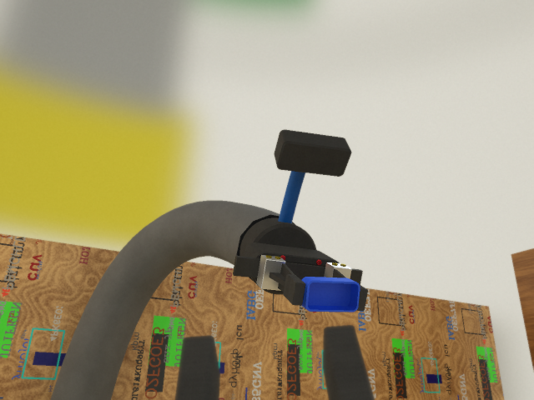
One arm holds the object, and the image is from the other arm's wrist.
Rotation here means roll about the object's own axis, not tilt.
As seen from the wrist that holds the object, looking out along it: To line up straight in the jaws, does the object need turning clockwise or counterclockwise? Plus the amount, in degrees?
Counterclockwise, 4°
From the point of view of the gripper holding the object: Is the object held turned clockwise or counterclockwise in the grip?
Clockwise
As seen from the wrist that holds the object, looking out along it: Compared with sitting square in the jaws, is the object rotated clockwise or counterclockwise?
Clockwise
